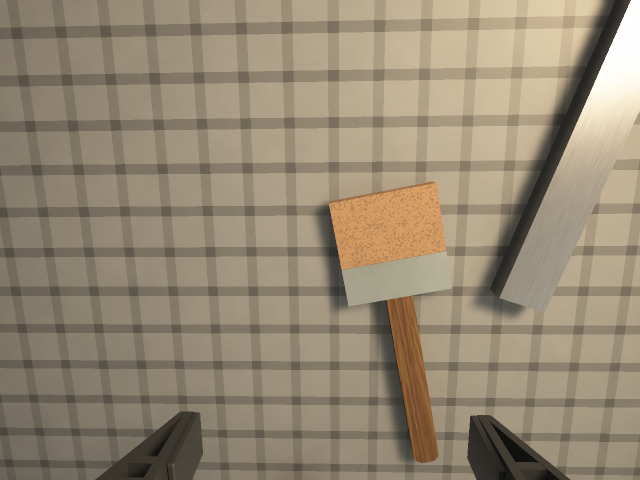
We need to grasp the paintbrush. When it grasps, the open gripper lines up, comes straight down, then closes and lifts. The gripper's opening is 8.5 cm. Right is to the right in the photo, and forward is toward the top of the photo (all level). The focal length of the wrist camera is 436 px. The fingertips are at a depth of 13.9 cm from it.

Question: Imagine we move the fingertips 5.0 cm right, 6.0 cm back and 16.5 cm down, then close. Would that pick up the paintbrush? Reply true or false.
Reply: true

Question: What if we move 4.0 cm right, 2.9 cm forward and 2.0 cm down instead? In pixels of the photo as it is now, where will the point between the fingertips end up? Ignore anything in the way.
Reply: (450, 327)

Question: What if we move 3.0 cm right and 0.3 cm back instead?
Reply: (429, 445)

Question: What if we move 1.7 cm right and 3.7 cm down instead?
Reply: (376, 376)
